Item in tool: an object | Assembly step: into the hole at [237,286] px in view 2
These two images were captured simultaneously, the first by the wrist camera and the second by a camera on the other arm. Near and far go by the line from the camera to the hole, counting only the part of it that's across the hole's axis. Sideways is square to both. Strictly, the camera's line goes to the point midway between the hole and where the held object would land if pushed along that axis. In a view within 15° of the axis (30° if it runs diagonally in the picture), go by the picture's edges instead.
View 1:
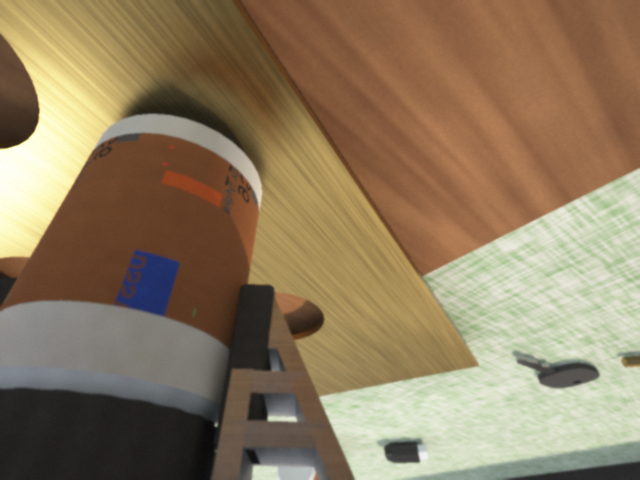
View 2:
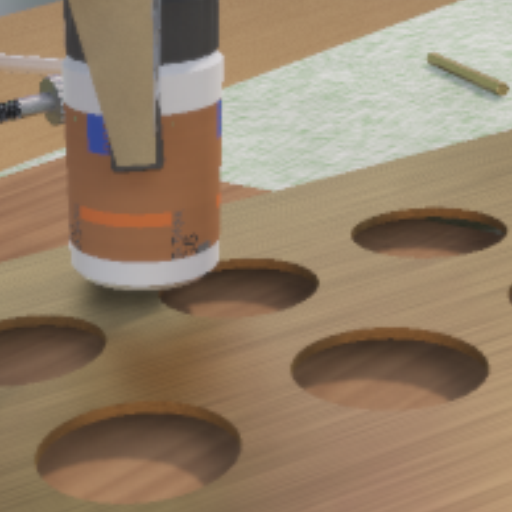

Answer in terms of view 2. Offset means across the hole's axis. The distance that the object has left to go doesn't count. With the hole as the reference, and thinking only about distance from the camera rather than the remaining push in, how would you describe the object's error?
Further from the camera than the target
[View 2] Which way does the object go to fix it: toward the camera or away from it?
Toward the camera, 14.3 mm.
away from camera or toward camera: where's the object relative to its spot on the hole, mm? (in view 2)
away from camera, 14.3 mm
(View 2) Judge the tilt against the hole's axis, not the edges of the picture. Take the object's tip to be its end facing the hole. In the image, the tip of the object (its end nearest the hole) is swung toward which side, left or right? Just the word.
left
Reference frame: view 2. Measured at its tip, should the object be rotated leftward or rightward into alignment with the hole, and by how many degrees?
Rightward, 4°
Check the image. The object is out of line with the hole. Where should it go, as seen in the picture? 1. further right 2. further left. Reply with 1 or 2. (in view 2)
1
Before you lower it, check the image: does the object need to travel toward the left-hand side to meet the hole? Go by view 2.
No
